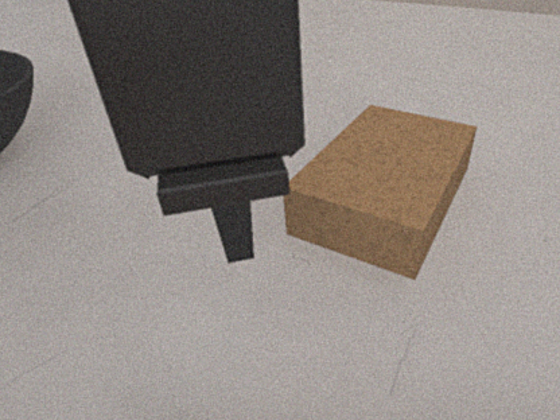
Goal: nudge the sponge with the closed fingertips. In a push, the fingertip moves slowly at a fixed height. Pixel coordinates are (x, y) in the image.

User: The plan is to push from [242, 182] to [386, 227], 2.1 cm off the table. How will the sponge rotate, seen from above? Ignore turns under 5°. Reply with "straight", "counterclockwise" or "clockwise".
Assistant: counterclockwise
